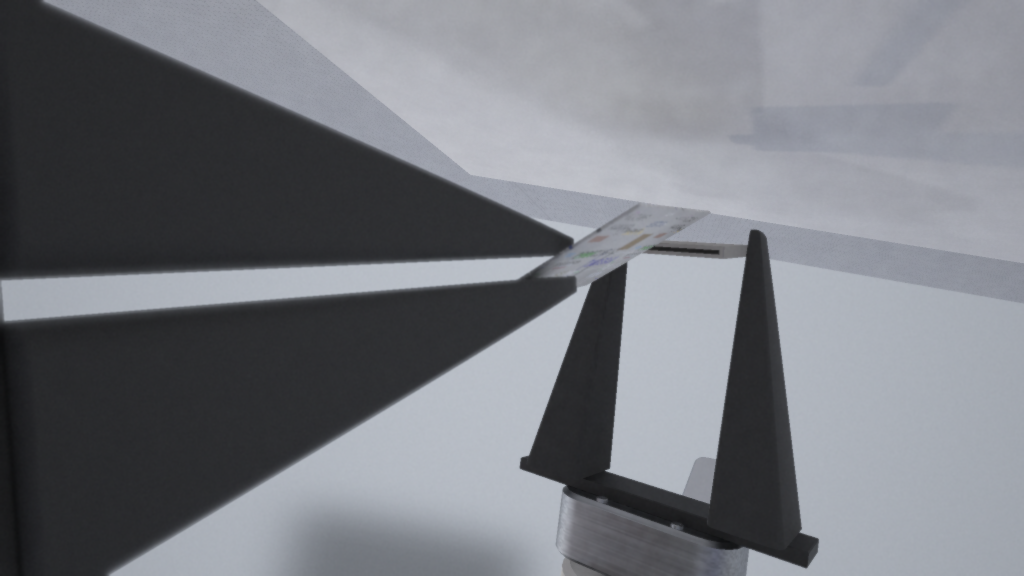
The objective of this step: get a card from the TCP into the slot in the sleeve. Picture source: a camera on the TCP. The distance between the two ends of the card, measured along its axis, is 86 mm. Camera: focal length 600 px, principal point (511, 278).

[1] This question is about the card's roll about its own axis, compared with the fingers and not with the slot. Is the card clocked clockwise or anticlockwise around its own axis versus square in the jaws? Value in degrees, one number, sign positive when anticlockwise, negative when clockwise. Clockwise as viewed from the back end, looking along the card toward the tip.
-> 26
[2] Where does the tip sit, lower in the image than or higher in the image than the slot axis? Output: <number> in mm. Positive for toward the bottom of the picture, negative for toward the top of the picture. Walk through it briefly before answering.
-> Tip at (644, 250), slot at (650, 248)
Gap along the axis ≈ 14.4 mm
Pushed straight in, it lands at (660, 249)
Its miss has a component of 1.8 px toward the bottom of the picture
Scale that way ≈ 2.54 px/mm
Offset = 1.8 / 2.54 = 0.7 mm
Answer: 0.7
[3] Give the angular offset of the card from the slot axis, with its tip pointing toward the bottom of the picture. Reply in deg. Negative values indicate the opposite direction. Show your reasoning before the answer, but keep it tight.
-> Tip at (644, 250)
50 mm back along its center line: (597, 256)
If it were straight, that would be at (575, 253)
The difference has a component of 3.8 px toward the bottom of the picture
At about 3.31 px/mm, that's 3.8 / 3.31 = 1.1 mm
Its back end leans asin(1.1 / 50) = 1° that way, so its tip points toward the top of the picture
Answer: -1
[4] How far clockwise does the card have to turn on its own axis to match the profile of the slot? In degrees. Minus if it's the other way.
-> 33
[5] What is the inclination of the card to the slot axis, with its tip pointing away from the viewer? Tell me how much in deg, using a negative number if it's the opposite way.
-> 9
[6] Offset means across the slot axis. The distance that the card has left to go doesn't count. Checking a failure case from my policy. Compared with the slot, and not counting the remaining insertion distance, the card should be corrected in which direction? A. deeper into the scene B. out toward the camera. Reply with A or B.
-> A
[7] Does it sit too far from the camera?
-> No.
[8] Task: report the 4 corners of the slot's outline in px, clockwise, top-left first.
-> (591, 242), (717, 250), (717, 254), (590, 246)
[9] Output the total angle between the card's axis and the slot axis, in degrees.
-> 9
